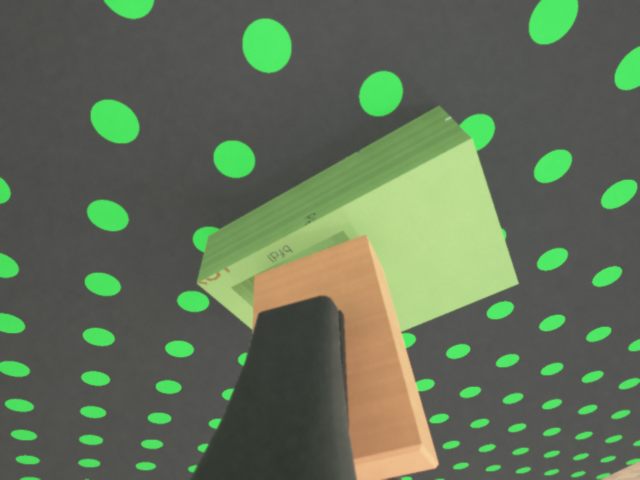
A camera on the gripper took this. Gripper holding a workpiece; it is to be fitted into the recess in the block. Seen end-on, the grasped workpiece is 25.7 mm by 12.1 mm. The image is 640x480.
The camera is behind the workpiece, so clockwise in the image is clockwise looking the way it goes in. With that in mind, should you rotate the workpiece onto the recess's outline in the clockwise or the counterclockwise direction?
Rotate it in the counterclockwise direction.
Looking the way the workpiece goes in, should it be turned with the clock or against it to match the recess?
Against it
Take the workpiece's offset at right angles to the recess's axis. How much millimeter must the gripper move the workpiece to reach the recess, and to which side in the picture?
3.9 mm to the left
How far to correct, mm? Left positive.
3.9 mm
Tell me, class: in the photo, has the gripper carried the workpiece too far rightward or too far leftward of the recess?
It has carried it too far rightward.
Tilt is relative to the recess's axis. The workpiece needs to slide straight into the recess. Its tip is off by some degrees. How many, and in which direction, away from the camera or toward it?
6 degrees, toward the camera.
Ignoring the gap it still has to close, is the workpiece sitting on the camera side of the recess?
Yes
